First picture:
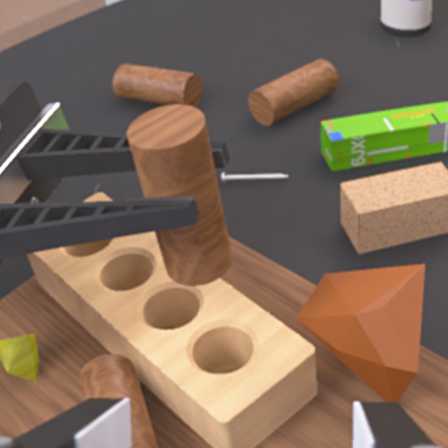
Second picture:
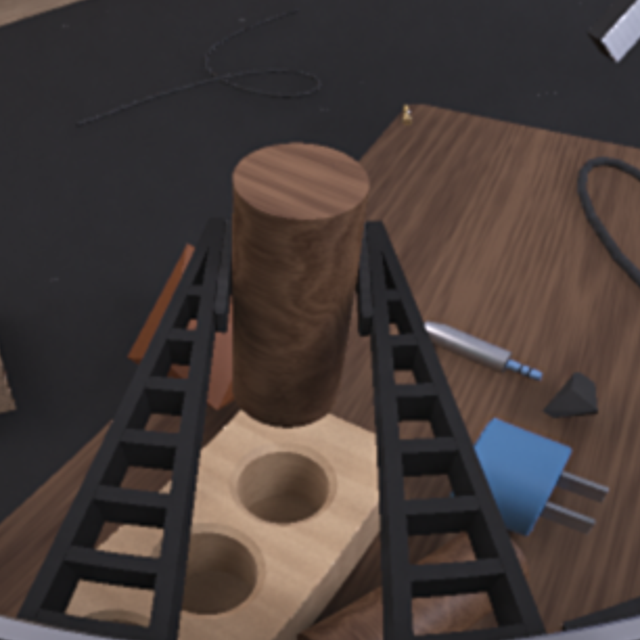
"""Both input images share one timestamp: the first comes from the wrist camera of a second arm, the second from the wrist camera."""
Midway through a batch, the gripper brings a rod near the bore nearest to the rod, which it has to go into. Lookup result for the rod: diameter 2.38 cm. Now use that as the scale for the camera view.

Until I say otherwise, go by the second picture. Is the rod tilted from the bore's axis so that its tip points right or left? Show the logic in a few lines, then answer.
Tip at (285, 386)
50 mm back along its center line: (299, 210)
If it were straight, that would be at (289, 205)
The difference has a component of 9.2 px right
At about 5.55 px/mm, that's 9.2 / 5.55 = 1.7 mm
Its rear end leans asin(1.7 / 50) = 2° that way, so its tip points left
Final answer: Left
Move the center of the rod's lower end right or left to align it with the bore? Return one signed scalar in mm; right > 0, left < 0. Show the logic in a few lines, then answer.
Tip at (285, 386), bore at (283, 482)
Gap along the axis ≈ 44.9 mm
Pushed straight in, it lands at (282, 491)
Its miss has a component of 0.2 px left
Scale that way ≈ 3.8 px/mm
Offset = 0.2 / 3.8 = 0.1 mm
Final answer: 0.1
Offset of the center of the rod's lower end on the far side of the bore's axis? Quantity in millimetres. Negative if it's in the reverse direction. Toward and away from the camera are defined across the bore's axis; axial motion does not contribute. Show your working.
The second picture: tip at (285, 386), bore at (283, 482)
The first picture: tip at (198, 261), bore at (222, 346)
Let g be the gap along the axis, d the offset away from the second picture's camera, and s the offset to the right in the second picture
s ≈ -0.1 mm
In the second picture it looks 22.1 mm out along the axis: 0.55 g + 0.84 d = 22.1
In the first picture it looks 30.6 mm out along the axis: 0.66 g - 0.32 d - 0.68 s = 30.6
Solving: g = 44.8 mm, d = -3.0 mm
Final answer: -3.0
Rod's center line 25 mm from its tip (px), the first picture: (185, 207)
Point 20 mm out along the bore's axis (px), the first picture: (215, 311)
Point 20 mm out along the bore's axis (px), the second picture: (284, 440)
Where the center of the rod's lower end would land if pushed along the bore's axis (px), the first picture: (215, 345)
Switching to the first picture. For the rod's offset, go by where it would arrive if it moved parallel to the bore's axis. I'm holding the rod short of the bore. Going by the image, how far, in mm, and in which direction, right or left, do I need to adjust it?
2.6 mm, right
